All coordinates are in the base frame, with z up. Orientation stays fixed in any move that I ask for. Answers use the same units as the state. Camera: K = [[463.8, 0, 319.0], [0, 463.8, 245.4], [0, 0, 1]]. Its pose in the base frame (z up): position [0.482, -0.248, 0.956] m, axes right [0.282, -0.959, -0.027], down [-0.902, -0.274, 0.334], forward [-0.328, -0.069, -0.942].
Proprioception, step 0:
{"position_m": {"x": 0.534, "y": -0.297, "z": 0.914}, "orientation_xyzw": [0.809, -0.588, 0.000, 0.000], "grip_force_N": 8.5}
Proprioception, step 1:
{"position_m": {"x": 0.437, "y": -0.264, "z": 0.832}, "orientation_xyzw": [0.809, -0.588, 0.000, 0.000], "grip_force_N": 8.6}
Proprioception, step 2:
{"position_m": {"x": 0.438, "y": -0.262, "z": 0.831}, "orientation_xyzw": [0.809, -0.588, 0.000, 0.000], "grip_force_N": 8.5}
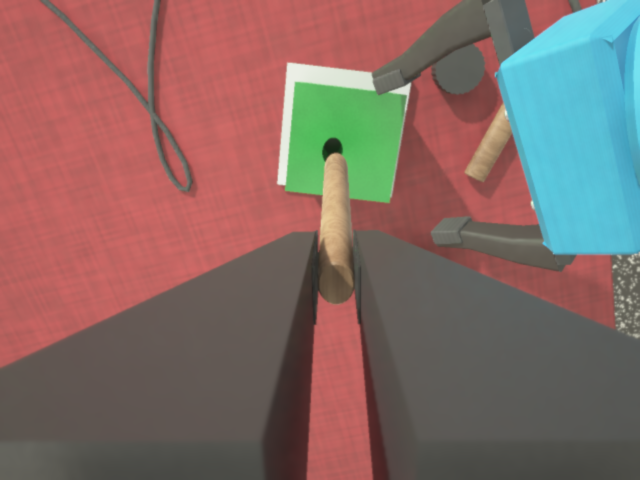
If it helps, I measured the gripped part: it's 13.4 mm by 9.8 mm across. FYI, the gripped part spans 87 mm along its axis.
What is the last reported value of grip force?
8.5 N
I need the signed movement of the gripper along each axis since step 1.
{"x": 0.001, "y": 0.002, "z": -0.001}
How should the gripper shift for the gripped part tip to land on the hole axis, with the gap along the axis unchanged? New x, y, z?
{"x": 0.440, "y": -0.260, "z": 0.831}
